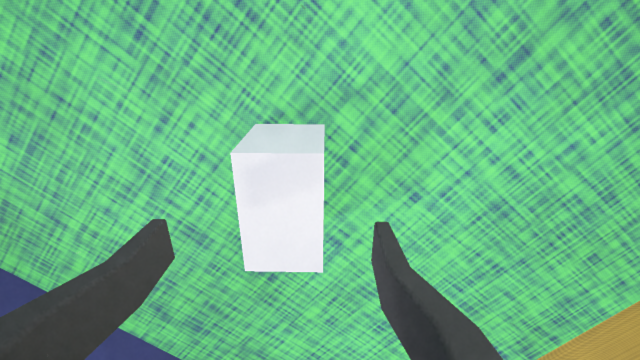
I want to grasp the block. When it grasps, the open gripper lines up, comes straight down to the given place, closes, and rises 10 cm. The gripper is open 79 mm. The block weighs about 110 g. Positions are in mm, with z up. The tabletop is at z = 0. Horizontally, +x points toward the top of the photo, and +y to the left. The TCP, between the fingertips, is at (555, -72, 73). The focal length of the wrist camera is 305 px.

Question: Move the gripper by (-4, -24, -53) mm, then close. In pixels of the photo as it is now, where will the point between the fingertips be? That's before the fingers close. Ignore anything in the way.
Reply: (330, 191)

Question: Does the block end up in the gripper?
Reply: No
